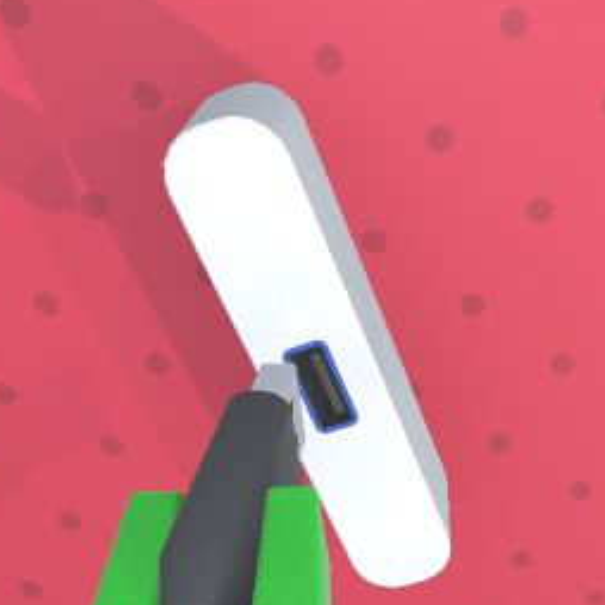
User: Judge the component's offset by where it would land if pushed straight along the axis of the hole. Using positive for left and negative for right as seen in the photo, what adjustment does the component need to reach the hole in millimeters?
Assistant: -5 mm

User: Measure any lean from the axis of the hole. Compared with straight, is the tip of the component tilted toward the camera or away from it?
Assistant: The tip is tilted 4° toward the camera.

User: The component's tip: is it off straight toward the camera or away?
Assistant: Toward, by 4°.

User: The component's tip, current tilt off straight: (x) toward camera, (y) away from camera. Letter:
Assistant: x

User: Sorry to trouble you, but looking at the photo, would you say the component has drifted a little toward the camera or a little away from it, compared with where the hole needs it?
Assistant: toward

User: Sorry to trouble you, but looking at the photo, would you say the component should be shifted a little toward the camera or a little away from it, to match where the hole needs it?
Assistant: away

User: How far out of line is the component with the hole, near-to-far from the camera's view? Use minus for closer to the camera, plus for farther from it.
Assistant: -1 mm

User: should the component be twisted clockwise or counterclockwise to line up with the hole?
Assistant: counterclockwise

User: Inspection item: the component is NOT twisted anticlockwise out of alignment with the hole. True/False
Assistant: True

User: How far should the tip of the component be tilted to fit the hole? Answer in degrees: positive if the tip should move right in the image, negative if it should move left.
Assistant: -4°

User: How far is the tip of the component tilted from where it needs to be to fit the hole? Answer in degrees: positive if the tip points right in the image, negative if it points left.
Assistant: +4°

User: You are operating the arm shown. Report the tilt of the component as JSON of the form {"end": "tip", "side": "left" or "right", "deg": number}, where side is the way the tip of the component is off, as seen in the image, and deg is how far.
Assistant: {"end": "tip", "side": "right", "deg": 4}
